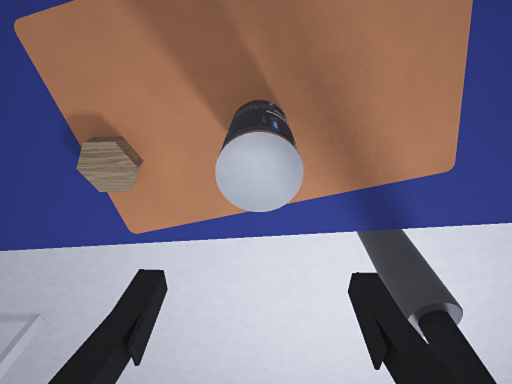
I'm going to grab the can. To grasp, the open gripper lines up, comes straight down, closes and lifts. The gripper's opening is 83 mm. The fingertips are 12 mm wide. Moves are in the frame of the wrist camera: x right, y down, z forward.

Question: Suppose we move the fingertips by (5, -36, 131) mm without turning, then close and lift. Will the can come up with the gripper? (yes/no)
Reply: no
